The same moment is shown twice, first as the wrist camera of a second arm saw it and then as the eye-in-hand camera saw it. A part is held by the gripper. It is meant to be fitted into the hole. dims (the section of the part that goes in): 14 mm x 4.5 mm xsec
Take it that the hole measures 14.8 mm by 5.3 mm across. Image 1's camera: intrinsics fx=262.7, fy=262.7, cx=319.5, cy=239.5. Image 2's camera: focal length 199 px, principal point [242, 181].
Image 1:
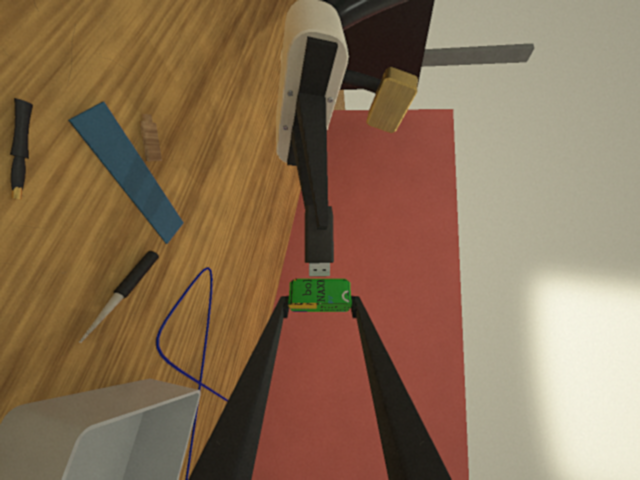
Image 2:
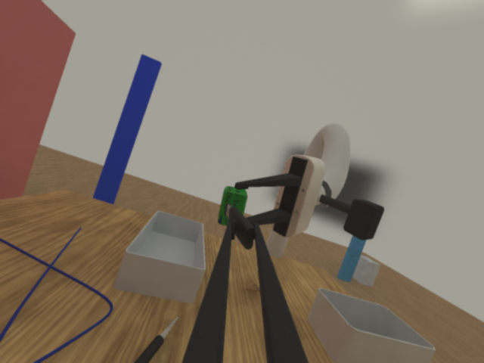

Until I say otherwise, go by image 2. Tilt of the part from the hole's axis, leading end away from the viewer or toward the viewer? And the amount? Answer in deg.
Toward, 2 deg
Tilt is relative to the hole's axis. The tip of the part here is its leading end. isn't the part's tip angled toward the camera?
yes
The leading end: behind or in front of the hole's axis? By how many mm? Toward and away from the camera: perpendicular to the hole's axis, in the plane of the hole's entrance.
0 mm
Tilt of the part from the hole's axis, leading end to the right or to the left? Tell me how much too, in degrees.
Left, 22 deg
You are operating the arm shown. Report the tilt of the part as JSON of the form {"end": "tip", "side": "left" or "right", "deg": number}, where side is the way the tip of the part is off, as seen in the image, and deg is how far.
{"end": "tip", "side": "left", "deg": 22}
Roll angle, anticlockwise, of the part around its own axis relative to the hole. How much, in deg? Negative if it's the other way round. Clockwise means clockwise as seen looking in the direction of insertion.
+8
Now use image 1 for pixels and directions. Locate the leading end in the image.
[319, 276]
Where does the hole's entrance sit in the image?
[318, 285]
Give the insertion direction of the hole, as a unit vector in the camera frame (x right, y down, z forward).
[0.00, 0.89, -0.46]
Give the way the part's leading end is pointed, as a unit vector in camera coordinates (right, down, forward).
[0.01, 0.99, -0.10]
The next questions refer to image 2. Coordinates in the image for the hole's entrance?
[227, 209]
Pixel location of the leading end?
[229, 211]
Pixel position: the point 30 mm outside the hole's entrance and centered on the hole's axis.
[225, 222]
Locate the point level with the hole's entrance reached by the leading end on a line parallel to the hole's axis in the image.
[229, 209]
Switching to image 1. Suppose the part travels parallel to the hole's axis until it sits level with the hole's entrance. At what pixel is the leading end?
[319, 284]
